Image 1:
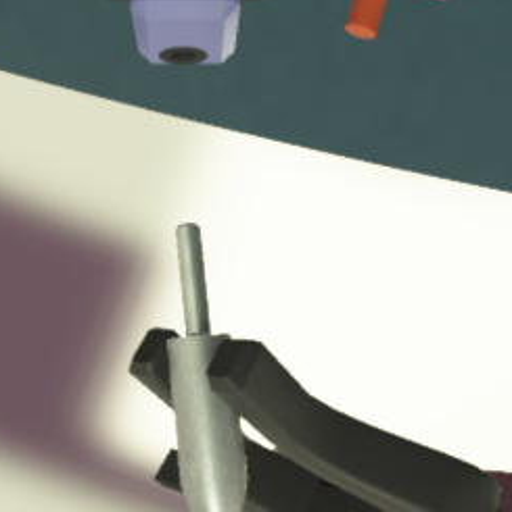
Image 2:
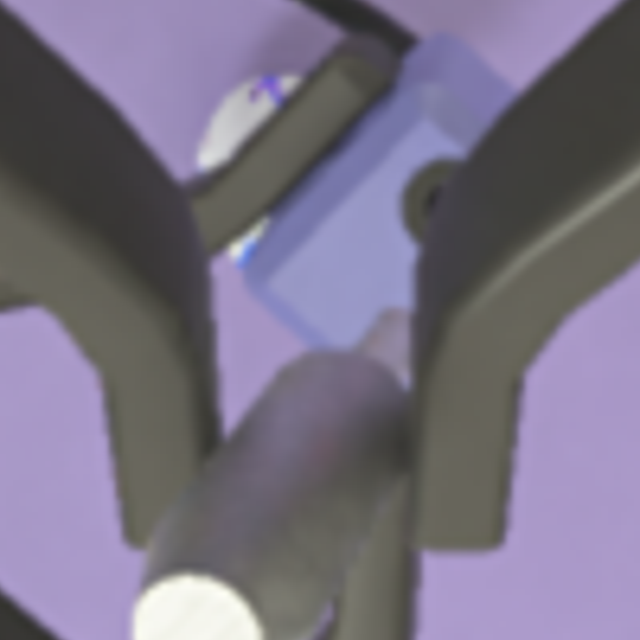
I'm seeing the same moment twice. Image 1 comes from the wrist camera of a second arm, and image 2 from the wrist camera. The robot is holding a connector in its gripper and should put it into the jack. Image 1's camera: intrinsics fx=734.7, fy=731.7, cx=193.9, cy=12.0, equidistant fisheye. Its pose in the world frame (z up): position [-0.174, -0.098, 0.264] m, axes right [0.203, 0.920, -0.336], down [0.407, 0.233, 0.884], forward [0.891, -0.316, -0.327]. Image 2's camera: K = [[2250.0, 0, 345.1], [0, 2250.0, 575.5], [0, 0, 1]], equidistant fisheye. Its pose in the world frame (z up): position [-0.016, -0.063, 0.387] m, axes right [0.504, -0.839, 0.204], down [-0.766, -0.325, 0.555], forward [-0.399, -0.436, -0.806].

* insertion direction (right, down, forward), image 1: [0.00, -0.91, 0.42]
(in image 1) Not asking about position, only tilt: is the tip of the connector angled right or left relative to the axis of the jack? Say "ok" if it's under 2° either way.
left
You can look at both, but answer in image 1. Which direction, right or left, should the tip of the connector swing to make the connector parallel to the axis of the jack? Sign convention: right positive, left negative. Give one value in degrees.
6
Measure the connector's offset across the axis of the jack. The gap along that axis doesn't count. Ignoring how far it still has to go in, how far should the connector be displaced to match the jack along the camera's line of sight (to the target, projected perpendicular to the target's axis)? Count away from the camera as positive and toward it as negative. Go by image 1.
+2.0 mm
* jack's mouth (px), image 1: (183, 55)
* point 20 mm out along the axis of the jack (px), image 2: (438, 280)
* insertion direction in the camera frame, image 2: [0.10, -0.41, 0.91]
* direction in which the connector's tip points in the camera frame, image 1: [-0.10, -0.86, 0.49]
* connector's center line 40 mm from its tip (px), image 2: (239, 572)
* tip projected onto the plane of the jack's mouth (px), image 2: (427, 218)
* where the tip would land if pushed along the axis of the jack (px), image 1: (188, 51)
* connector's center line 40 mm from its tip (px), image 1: (213, 477)
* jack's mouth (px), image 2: (453, 208)
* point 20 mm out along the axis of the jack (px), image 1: (182, 169)
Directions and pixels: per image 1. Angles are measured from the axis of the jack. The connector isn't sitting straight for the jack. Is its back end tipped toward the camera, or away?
Toward
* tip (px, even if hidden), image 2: (400, 332)
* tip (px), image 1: (187, 224)
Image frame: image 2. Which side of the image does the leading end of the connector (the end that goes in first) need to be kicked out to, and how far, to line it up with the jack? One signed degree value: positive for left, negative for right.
7°
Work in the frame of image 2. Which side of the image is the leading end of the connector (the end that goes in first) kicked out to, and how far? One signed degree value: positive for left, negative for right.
-7°
